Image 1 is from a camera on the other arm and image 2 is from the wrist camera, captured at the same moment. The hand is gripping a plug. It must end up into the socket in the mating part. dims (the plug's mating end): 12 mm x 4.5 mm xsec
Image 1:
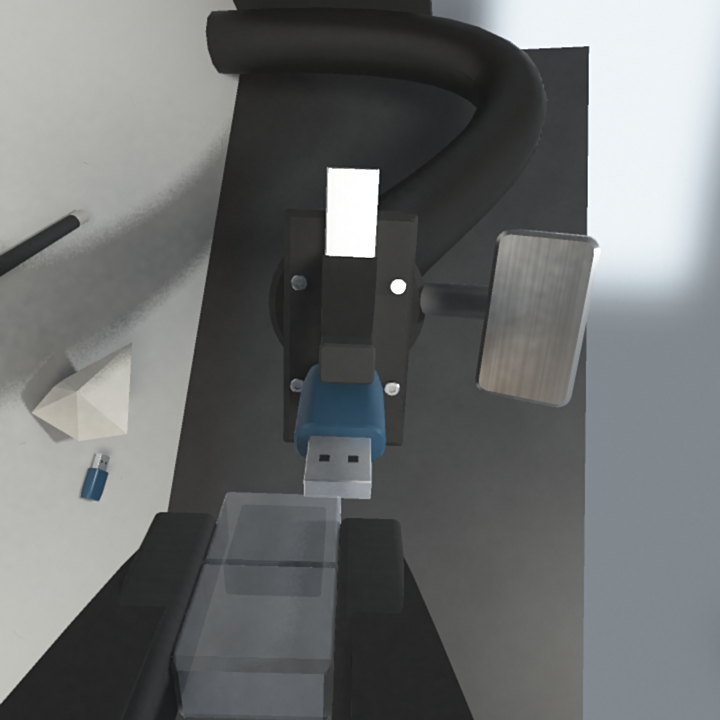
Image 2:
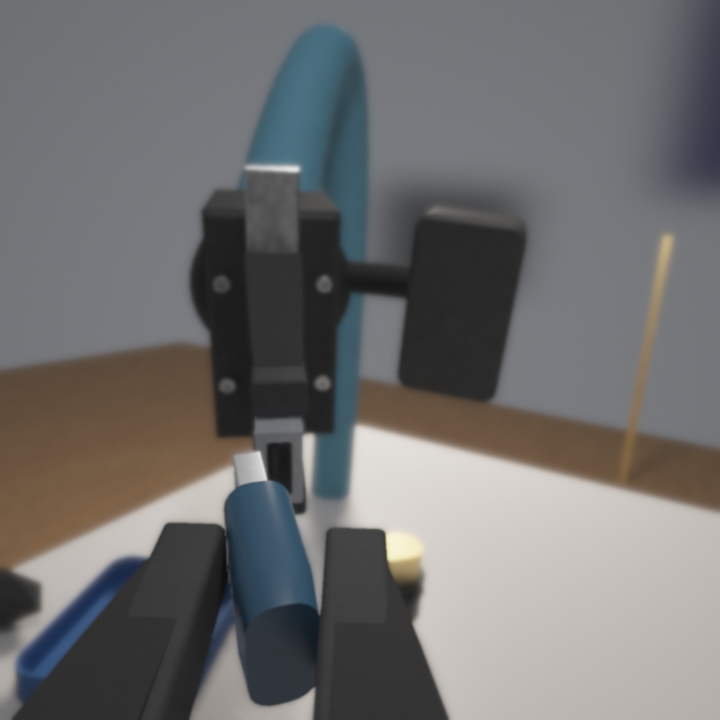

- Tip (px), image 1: x=337, y=490
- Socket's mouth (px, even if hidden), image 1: x=284, y=519
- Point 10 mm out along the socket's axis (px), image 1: x=291, y=478
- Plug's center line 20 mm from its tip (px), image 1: x=341, y=418
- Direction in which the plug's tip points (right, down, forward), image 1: [0.00, 0.55, -0.84]
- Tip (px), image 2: x=247, y=482
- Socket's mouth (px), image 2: x=279, y=469
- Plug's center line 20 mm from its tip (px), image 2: x=265, y=567
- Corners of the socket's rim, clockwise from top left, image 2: x=266, y=442, x=292, y=441, x=292, y=494, x=267, y=495
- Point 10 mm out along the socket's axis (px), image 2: x=281, y=500
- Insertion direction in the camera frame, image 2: [-0.16, -0.40, 0.90]
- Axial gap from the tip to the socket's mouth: 14.5 mm
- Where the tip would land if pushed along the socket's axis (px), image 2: x=249, y=437
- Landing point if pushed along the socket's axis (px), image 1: x=334, y=549

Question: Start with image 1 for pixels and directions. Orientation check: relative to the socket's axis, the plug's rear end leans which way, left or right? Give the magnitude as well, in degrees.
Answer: 1° left

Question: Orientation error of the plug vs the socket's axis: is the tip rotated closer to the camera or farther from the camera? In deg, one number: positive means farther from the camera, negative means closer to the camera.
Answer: 8

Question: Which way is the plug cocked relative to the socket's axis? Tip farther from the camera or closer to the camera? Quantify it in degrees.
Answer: 8° farther

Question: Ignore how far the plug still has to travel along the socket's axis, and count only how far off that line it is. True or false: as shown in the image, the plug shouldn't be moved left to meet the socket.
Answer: False

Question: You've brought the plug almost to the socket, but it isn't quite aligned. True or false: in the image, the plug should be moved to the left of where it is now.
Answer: True

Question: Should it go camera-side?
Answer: Yes.

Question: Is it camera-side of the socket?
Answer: No.
